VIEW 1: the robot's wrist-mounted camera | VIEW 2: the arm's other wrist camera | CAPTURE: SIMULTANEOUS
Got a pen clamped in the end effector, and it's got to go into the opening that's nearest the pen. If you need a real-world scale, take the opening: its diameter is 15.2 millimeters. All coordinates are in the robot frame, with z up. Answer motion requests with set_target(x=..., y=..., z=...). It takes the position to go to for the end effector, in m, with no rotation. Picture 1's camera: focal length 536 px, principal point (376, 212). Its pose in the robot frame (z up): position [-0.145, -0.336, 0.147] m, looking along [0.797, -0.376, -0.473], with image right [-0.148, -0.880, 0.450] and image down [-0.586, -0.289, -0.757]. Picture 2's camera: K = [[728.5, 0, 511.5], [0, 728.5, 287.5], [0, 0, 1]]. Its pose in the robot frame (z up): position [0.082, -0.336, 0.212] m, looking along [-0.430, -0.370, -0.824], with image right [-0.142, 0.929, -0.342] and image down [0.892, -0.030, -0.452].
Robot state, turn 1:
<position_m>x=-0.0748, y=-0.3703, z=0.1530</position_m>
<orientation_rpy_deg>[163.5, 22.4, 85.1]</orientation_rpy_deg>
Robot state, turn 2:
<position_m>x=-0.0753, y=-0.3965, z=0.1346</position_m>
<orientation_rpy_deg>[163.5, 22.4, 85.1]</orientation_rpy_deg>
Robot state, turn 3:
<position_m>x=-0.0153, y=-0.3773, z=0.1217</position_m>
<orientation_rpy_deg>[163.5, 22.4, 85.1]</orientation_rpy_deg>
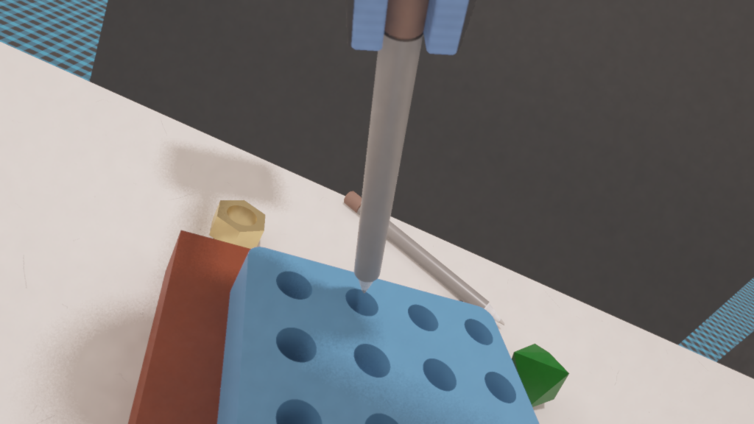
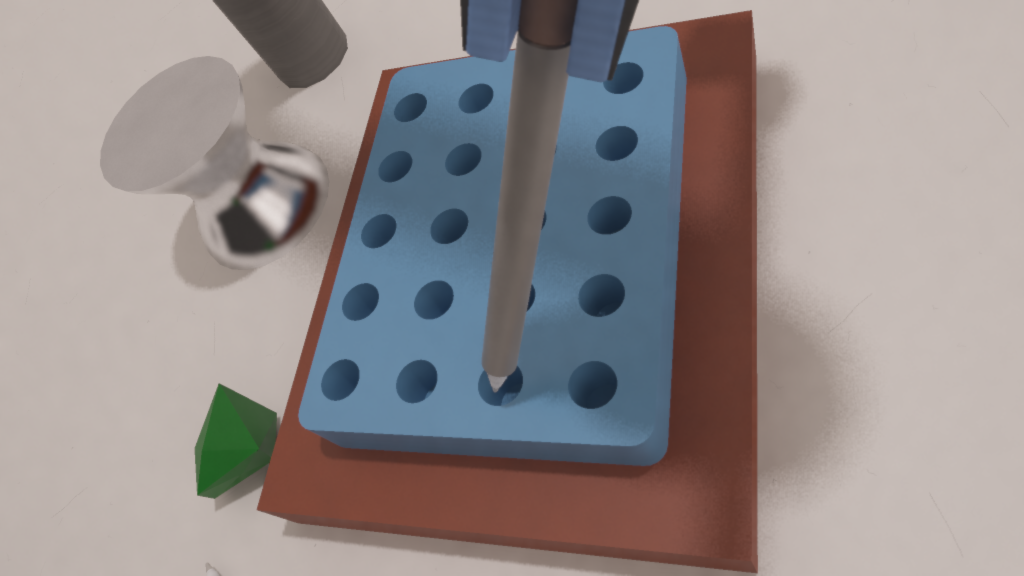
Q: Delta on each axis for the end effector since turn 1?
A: x=0.0595, y=-0.0070, z=-0.0313
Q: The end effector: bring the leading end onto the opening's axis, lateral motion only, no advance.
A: set_target(x=-0.0188, y=-0.3771, z=0.1217)
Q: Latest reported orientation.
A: [163.5, 22.4, 85.1]
